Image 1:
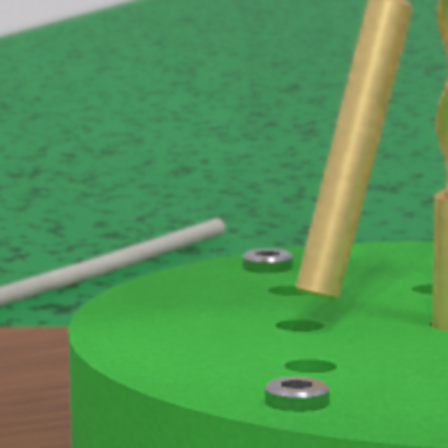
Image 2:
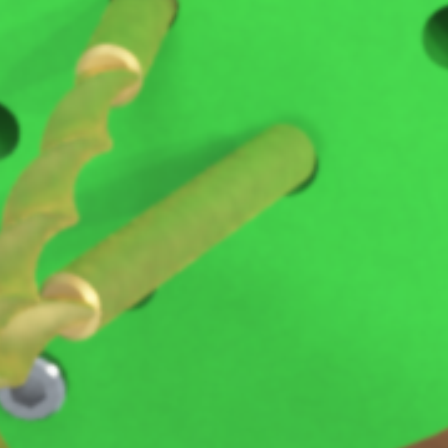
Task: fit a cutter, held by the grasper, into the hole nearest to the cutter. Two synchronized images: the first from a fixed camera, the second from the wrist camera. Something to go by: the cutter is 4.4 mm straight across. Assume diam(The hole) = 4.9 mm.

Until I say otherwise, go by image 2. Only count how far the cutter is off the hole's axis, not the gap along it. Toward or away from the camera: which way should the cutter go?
Away from the camera
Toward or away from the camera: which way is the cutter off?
Toward the camera
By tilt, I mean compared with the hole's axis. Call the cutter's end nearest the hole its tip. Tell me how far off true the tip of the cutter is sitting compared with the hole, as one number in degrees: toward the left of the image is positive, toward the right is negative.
-19°
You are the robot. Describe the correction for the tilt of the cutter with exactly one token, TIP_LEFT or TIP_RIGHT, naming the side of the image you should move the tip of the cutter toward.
TIP_LEFT
